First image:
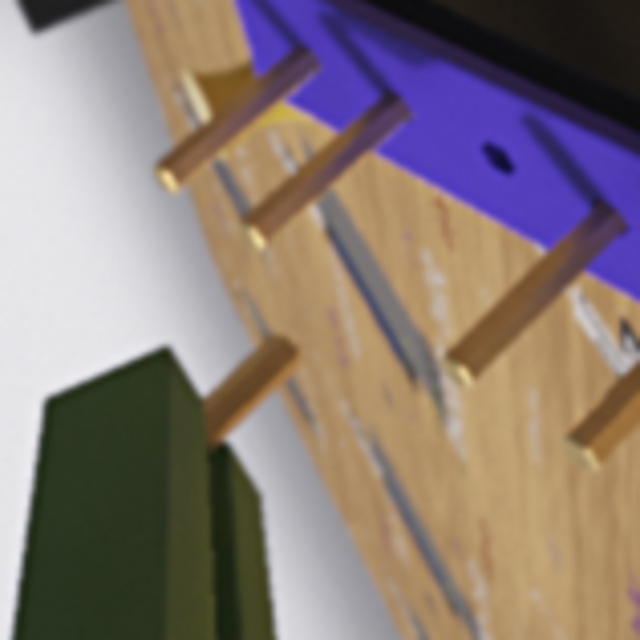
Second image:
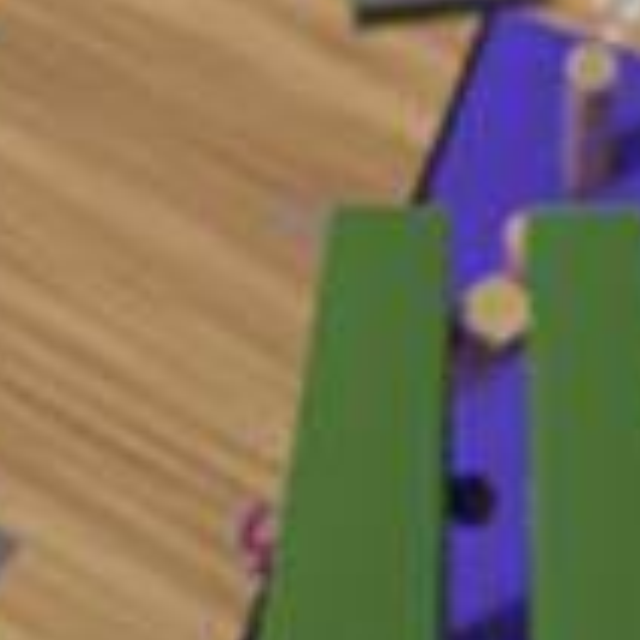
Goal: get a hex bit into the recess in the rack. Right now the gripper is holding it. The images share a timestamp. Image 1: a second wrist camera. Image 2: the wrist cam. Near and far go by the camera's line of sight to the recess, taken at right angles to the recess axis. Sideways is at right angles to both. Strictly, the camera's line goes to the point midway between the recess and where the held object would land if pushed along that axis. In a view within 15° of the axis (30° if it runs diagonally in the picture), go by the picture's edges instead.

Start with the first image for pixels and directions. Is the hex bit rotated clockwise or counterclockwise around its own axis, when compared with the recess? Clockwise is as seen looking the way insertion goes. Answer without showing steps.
Counterclockwise
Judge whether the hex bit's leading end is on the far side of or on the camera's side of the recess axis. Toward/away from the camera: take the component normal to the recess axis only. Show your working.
The first image: tip at (287, 348), recess at (498, 158)
The second image: tip at (463, 374), recess at (470, 499)
Let g be the gap along the axis, d the offset away from the first image's camera, and s the offset downward in the first image
s ≈ -0.5 mm
In the first image it looks 31.3 mm out along the axis: 0.88 g + 0.47 d = 31.3
In the second image it looks 9.3 mm out along the axis: 0.23 g + 0.82 d - 0.52 s = 9.3
Solving: g = 34.9 mm, d = 1.2 mm
So: Far side
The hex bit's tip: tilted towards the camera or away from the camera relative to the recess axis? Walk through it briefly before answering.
If it were straight, the hex bit would be seen about 72° from end-on
It's seen about 62° from end-on
Its rear end leans 72 - 62 = 10° towards the camera, so its tip points away from the camera
So: Away
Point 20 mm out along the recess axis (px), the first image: (383, 264)
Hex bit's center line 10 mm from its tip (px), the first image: (228, 404)
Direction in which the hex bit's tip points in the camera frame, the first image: [0.68, -0.50, 0.53]
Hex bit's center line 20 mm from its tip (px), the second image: (484, 336)
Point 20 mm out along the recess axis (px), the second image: (468, 440)
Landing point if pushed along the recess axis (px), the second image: (467, 485)
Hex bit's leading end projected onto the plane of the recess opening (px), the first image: (491, 158)
